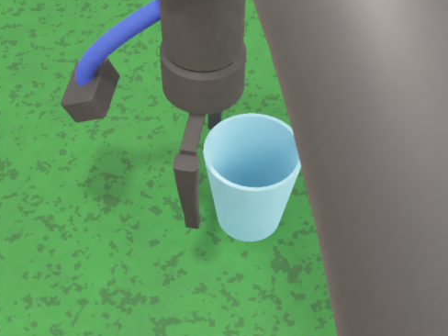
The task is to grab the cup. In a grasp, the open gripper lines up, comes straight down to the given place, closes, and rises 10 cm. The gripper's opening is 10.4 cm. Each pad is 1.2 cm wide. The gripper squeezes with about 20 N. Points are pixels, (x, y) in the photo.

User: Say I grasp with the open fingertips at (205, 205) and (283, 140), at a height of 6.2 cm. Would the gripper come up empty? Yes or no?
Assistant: No
